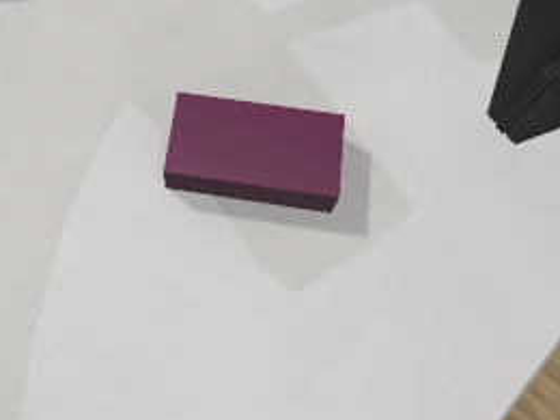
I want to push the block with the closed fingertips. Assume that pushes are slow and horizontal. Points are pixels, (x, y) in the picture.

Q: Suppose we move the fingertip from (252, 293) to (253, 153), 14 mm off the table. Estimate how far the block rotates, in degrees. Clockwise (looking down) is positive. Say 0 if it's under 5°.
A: 0

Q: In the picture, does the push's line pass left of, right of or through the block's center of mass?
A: Through it

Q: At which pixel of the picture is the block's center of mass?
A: (253, 152)
